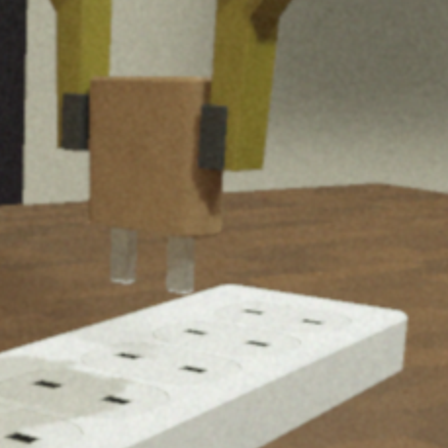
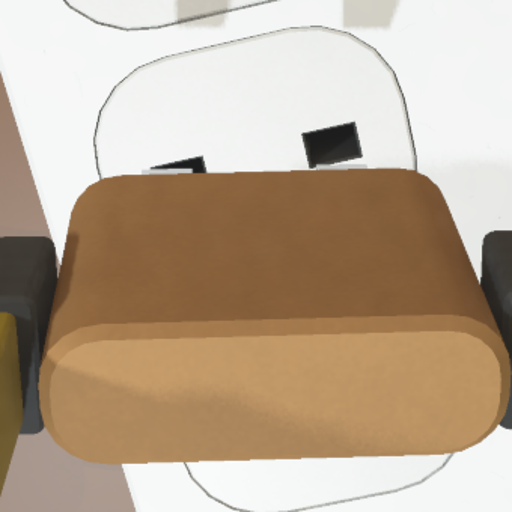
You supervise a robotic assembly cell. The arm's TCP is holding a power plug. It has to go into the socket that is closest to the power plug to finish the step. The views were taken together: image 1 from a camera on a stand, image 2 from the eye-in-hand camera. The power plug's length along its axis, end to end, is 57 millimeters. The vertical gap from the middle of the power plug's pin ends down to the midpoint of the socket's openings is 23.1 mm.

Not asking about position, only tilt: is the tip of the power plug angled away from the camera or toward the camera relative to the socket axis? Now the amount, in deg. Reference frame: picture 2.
Toward, 1°
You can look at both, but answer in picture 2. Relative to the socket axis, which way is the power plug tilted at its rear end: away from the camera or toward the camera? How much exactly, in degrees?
Away, 1°
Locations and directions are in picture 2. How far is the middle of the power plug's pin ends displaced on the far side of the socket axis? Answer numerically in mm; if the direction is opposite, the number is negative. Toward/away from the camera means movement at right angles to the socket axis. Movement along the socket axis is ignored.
-5.6
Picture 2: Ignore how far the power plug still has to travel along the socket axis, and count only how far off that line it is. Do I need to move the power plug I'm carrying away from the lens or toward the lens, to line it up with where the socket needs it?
I need to move it away from the lens.
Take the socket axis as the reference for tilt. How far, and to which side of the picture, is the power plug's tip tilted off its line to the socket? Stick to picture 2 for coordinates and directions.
2° to the left
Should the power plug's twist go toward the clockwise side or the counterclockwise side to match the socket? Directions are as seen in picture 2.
counterclockwise
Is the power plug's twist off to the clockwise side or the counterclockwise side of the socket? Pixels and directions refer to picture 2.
clockwise
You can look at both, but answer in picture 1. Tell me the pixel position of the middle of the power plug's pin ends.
(150, 286)
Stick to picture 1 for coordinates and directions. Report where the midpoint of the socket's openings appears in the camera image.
(160, 362)
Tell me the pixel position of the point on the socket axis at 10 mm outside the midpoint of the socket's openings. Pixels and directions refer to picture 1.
(162, 328)
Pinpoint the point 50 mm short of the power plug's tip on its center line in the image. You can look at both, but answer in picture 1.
(155, 104)
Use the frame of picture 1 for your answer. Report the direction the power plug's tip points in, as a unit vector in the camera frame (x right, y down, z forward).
[-0.01, 0.98, 0.22]
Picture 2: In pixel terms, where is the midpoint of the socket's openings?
(256, 162)
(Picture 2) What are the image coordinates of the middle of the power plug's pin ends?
(254, 180)
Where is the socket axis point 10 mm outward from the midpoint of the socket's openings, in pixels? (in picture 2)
(256, 186)
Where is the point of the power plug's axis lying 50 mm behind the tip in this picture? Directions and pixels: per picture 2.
(272, 360)
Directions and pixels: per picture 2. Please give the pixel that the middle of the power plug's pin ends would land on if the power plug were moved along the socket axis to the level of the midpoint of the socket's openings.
(254, 124)
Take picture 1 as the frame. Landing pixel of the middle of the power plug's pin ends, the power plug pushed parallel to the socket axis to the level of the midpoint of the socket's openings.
(146, 365)
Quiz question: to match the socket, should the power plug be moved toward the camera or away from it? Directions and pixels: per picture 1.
Away from it
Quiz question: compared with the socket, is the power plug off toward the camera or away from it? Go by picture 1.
Toward it
